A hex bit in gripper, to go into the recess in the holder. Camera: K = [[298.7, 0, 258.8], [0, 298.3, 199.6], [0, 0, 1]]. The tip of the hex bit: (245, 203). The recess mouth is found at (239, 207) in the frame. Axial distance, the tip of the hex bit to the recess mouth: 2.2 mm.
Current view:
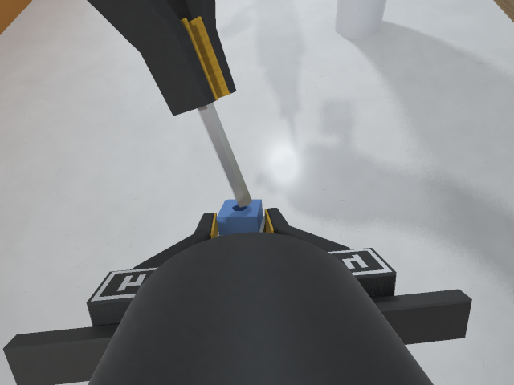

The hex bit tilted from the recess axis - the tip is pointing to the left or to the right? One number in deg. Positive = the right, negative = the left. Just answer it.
15
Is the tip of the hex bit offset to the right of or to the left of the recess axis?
Right
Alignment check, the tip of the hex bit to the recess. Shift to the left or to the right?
Left
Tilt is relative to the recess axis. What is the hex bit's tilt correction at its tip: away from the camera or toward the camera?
The tip needs 4° away from the camera.
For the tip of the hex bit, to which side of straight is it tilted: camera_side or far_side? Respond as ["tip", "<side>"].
["tip", "camera_side"]
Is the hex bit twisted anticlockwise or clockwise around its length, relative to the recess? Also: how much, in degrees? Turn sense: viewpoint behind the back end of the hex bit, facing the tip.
Can't tell exactly from this view: somewhere between 22° clockwise and 7° anticlockwise. I'd look again from closer, or from another side.
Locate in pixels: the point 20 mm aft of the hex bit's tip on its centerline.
(230, 166)
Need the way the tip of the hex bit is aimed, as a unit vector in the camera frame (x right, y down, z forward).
[0.33, 0.86, 0.40]
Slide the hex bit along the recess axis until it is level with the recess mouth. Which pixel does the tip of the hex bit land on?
(245, 207)
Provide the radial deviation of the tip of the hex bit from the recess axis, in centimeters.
0.31
